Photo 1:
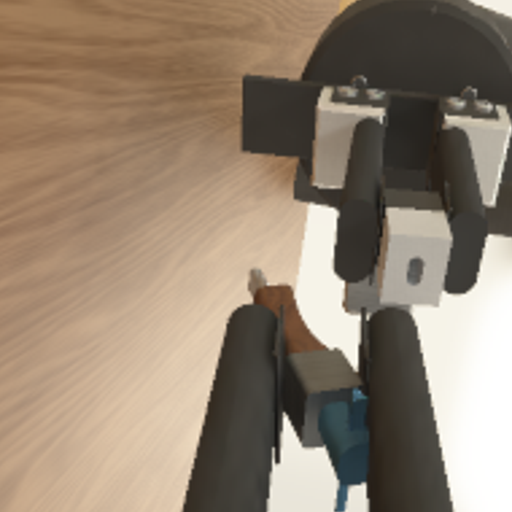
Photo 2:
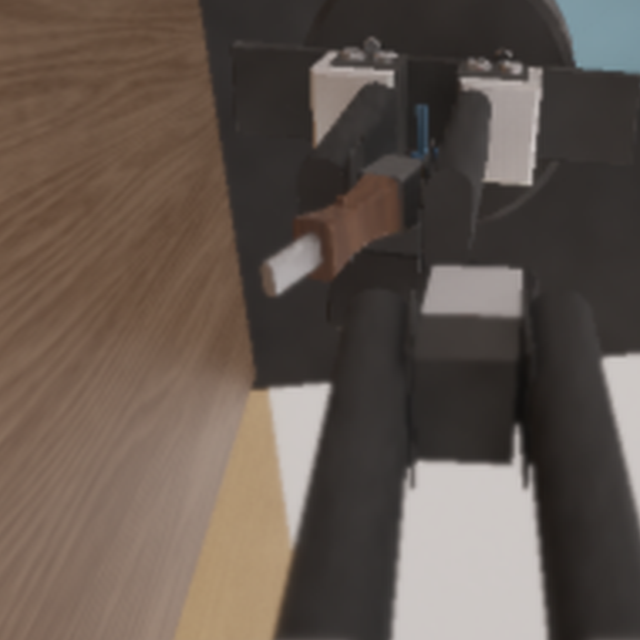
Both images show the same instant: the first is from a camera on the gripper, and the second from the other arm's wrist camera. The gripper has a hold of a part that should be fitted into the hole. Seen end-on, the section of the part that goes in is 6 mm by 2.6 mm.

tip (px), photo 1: (254, 280)
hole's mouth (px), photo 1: (415, 271)
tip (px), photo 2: (268, 280)
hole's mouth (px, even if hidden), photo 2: (477, 316)
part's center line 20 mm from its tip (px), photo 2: (337, 233)
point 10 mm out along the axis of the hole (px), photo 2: (481, 285)
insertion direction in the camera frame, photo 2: [-0.08, 0.50, -0.86]
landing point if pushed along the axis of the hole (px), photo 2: (256, 302)
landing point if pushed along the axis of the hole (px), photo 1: (257, 263)
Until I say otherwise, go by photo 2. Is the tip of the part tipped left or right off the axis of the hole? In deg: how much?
20° left
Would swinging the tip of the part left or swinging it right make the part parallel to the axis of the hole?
right
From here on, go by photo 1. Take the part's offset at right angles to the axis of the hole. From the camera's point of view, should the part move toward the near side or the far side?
Toward the far side.
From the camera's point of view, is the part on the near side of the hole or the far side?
The near side.
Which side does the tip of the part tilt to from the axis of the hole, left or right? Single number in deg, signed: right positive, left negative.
-21
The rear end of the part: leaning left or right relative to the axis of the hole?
right
